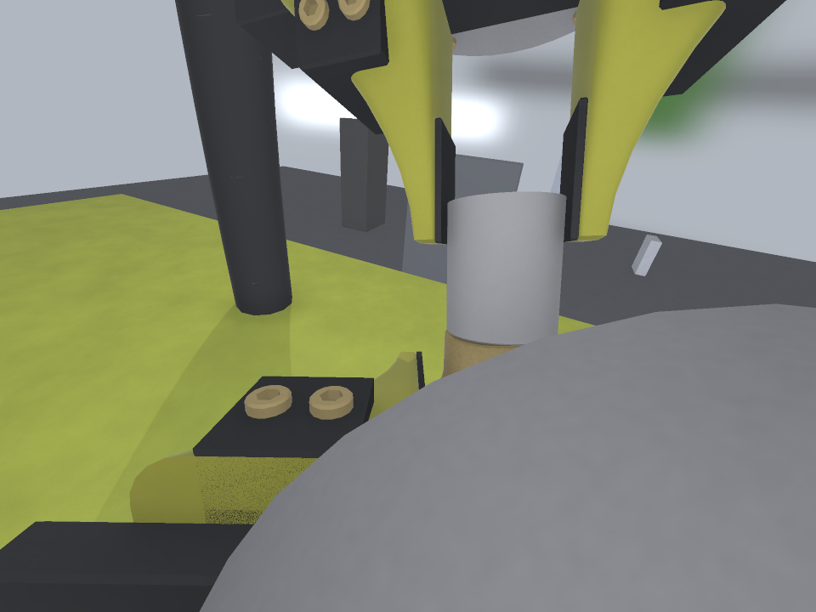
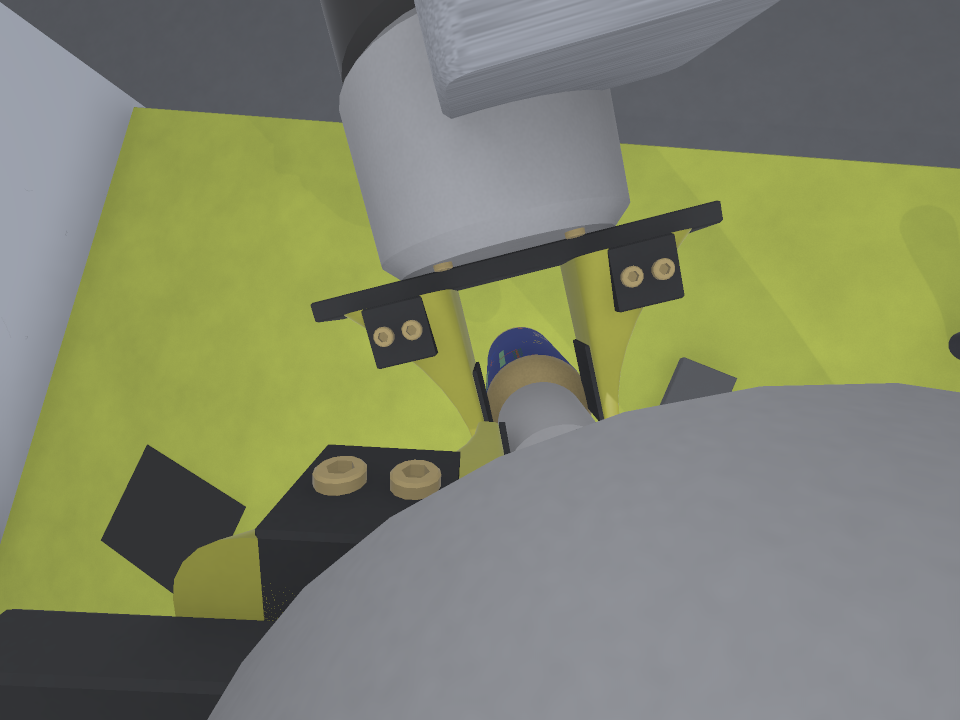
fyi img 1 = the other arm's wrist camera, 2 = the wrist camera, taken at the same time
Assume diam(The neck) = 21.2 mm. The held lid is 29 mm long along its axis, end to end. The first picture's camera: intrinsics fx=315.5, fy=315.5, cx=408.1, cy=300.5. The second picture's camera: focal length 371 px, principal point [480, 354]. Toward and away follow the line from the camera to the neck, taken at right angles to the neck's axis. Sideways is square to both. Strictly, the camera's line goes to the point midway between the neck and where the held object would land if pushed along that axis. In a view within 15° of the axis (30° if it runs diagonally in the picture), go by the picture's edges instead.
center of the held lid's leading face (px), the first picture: [499, 330]
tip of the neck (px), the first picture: [486, 333]
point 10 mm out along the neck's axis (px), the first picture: [489, 294]
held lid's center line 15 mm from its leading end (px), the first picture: [501, 265]
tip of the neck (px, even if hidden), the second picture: [549, 439]
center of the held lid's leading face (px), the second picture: [541, 423]
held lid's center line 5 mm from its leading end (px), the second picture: [544, 431]
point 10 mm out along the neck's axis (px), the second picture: [554, 455]
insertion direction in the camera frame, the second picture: [0.03, -0.19, 0.98]
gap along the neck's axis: 3 mm
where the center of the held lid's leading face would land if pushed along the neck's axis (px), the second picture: [540, 420]
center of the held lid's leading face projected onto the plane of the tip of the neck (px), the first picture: [498, 340]
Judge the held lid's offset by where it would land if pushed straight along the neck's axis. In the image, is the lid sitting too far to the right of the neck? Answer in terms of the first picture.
Yes
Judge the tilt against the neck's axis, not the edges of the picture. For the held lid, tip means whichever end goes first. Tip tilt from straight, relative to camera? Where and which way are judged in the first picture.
1.5° toward the camera.
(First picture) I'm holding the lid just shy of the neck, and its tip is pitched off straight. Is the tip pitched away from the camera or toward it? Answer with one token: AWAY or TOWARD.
TOWARD
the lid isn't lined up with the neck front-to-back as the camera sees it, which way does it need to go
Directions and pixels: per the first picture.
back, away from the camera
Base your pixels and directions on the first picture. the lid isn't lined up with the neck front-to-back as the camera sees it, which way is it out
forward, toward the camera
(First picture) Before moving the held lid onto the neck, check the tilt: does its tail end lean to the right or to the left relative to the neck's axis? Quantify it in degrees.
left, 2.0°
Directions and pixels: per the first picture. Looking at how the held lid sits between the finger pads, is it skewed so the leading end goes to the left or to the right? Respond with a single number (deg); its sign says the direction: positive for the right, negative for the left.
0.0
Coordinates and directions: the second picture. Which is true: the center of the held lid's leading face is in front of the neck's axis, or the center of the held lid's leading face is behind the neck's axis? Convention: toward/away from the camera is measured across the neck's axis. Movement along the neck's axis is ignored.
in front
